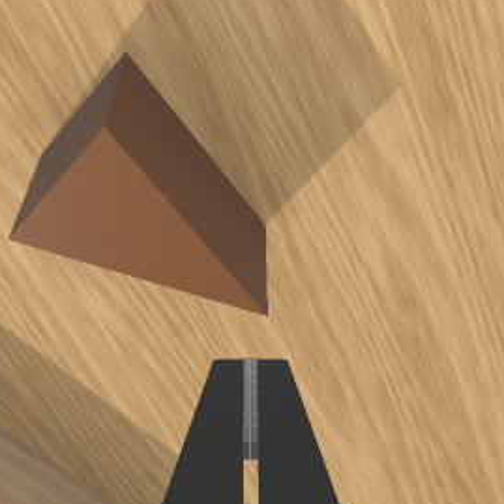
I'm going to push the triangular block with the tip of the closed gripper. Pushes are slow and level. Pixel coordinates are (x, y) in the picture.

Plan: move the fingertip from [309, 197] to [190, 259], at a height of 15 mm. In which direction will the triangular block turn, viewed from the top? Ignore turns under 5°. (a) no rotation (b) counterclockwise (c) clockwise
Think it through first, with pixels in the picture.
In the picture, it goes mostly left.
The center of mass is at [138, 186].
The push's line passes below the center of mass.
Pushing left, below the center of mass, turns it clockwise.
Answer: c
